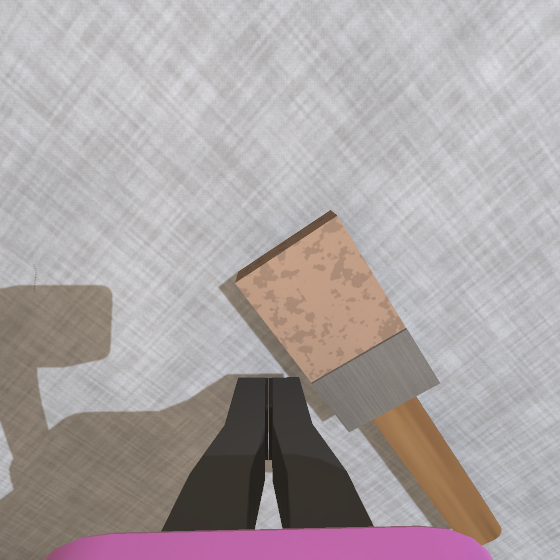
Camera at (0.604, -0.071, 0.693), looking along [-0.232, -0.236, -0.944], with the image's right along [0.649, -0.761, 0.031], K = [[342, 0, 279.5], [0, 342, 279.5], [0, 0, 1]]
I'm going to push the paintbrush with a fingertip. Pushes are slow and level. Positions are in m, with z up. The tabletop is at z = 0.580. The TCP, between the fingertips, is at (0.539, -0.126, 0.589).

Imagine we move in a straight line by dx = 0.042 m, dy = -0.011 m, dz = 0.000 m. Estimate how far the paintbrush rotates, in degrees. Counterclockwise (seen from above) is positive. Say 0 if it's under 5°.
-25
